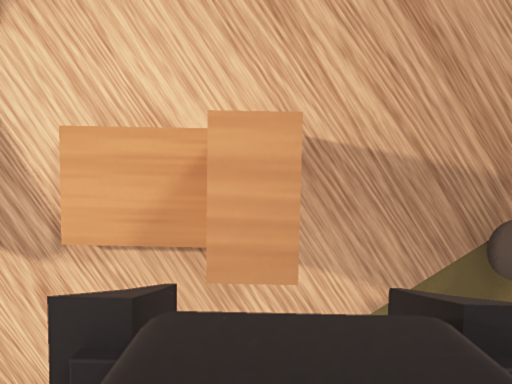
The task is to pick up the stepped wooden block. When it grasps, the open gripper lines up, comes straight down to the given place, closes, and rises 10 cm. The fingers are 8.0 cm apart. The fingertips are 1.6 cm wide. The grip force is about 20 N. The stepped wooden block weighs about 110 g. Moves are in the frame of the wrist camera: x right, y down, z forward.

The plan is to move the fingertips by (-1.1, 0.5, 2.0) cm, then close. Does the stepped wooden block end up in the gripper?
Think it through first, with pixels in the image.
Open fingertips: (161, 301) and (344, 304)
Their height above the table: 3.6 cm
Way in: clear.
Between the pads: nothing. They close 1.1 cm to the side of it.
Answer: No
